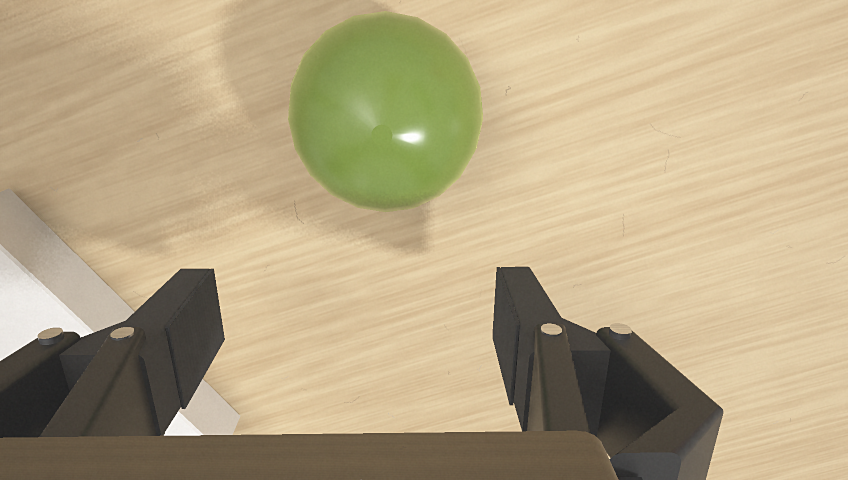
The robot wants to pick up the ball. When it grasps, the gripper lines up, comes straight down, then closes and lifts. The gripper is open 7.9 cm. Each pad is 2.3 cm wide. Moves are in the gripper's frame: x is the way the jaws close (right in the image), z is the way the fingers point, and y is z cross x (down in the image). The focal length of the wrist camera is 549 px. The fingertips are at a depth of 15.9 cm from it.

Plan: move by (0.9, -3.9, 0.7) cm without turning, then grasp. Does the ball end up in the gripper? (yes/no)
yes

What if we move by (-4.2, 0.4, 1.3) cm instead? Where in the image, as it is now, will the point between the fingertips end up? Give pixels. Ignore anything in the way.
(225, 296)

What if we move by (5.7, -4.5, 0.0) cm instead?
(571, 149)

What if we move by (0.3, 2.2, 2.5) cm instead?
(374, 324)
